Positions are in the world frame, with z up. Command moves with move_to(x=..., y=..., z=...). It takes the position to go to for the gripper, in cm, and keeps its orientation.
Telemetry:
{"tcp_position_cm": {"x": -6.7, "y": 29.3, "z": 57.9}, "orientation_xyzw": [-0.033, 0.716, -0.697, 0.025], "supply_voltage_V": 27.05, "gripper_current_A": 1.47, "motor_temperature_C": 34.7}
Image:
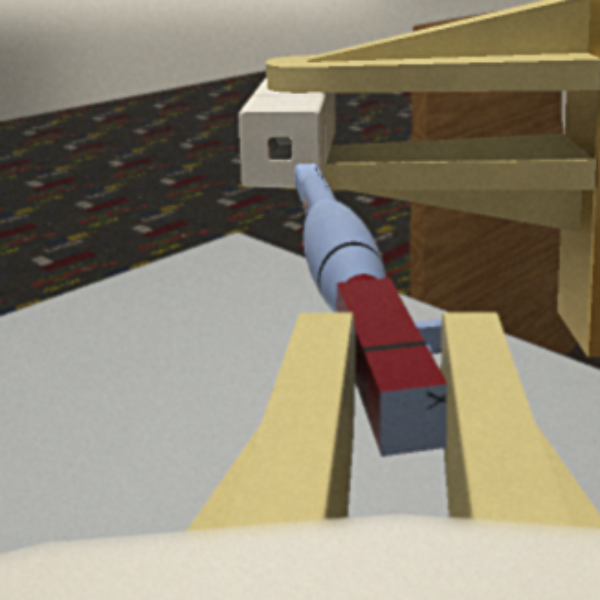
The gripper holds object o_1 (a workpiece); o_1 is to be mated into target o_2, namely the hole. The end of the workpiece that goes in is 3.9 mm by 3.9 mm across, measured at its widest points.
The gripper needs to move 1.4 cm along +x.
move_to(x=-5.3, y=29.3, z=57.9)
